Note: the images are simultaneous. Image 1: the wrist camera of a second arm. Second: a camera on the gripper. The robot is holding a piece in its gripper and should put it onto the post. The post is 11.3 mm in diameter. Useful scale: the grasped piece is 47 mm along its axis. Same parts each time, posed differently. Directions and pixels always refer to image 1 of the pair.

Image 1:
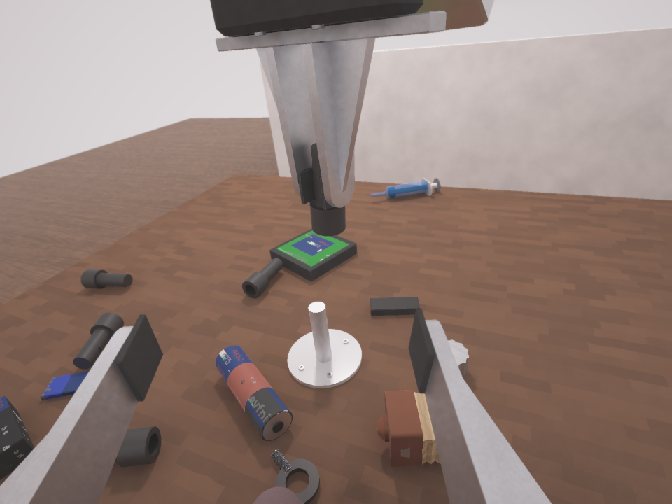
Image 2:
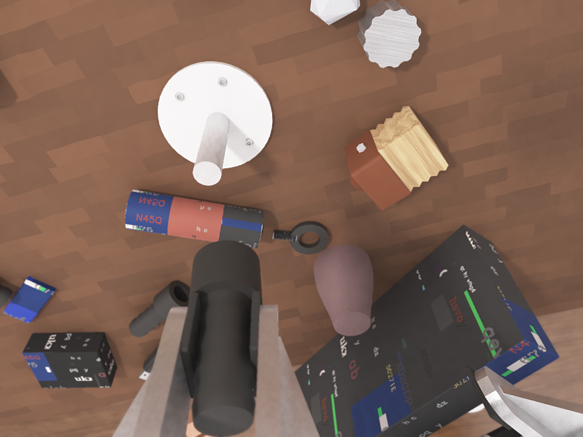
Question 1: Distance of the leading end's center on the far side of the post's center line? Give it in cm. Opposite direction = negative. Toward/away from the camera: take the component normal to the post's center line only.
-0.52
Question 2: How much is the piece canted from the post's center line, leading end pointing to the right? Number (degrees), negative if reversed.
-2
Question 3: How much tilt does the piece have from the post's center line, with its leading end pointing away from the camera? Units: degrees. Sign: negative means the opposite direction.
3
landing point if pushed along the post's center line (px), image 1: (337, 309)
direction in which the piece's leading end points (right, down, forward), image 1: [0.04, 0.83, 0.55]

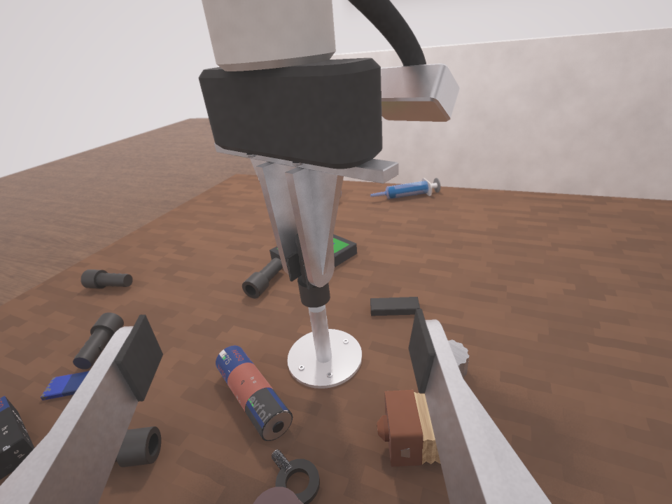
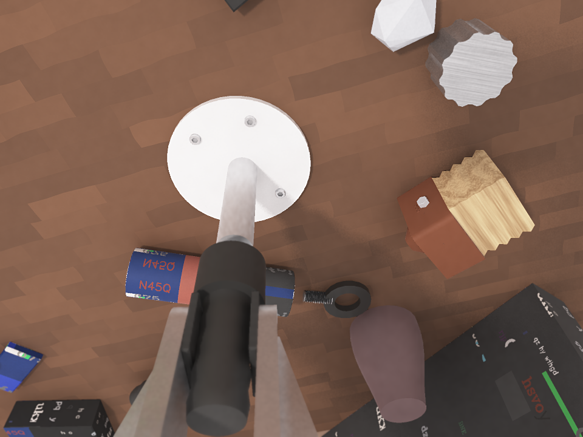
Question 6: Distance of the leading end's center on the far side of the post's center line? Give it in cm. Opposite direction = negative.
0.00
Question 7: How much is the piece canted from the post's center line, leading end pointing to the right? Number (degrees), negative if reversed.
0
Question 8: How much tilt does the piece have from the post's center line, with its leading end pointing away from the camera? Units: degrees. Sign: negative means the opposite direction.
0
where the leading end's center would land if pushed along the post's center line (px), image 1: (316, 307)
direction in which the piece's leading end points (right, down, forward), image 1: [0.09, 0.86, 0.51]
